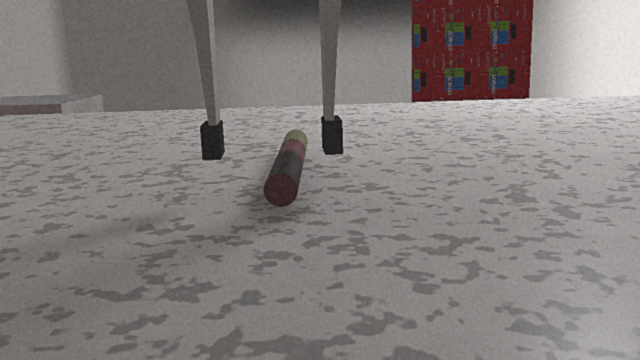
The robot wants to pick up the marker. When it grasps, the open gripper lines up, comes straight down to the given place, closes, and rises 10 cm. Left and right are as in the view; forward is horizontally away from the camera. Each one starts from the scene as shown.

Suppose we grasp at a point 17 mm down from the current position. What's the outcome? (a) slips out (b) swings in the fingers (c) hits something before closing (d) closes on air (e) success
e

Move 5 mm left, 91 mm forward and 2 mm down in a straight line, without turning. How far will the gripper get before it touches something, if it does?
All the way

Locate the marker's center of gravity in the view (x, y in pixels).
[289, 160]

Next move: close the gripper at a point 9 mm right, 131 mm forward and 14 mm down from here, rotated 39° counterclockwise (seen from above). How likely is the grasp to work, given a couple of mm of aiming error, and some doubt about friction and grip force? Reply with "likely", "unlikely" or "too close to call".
unlikely

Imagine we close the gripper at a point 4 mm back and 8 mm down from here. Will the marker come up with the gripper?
No

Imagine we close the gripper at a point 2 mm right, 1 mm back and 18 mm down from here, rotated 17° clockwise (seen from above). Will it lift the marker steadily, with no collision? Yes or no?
Yes

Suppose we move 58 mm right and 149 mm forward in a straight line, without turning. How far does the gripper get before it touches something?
All the way

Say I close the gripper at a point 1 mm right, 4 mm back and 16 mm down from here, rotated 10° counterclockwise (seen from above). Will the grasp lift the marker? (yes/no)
yes

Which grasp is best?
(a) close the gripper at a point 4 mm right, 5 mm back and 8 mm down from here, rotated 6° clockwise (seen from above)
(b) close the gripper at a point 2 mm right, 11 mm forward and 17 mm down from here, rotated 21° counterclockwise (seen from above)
(b)

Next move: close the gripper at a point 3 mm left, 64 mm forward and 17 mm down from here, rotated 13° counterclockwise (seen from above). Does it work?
Yes

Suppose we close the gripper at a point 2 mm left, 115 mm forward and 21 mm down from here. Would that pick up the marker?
Yes.
